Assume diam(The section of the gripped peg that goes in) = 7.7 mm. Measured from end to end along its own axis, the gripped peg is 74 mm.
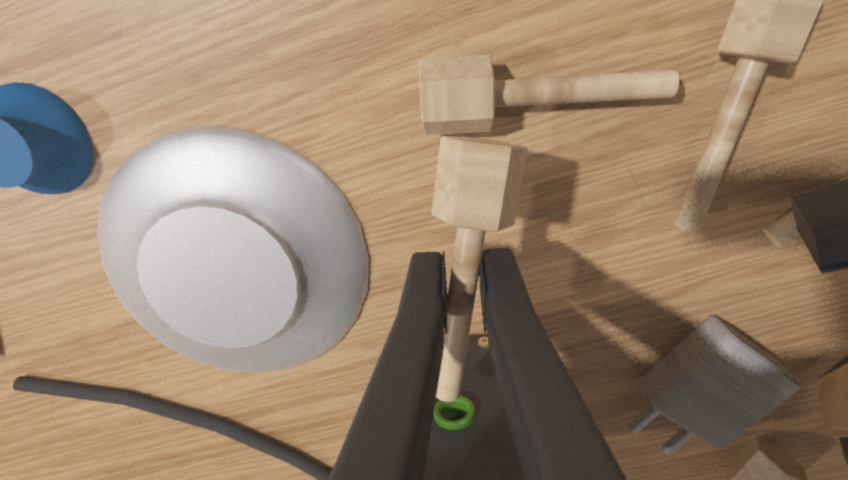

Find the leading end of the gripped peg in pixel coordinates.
(446, 393)
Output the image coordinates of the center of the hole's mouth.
(454, 408)
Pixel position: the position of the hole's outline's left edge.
(440, 410)
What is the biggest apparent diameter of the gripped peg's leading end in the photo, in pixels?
26
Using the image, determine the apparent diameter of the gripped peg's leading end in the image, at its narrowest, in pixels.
15
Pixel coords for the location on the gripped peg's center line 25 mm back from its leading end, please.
(458, 316)
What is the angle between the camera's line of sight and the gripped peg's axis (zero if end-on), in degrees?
57
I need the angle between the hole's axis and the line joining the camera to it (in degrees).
48
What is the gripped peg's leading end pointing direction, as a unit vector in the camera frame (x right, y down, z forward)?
[-0.12, 0.95, 0.28]
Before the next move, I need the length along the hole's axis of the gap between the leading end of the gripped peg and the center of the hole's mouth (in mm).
7.2
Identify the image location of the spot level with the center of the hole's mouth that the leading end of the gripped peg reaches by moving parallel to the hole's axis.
(449, 412)
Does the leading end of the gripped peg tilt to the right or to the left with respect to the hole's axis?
left
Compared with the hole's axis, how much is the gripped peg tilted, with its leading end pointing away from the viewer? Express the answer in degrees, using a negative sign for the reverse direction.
-7
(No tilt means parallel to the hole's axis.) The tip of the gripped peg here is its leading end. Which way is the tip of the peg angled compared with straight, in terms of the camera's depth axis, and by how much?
Toward the camera, 7°
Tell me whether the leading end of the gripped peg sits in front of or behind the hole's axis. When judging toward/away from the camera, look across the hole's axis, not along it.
in front
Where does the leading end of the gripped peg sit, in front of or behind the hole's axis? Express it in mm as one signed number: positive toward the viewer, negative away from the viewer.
1.4
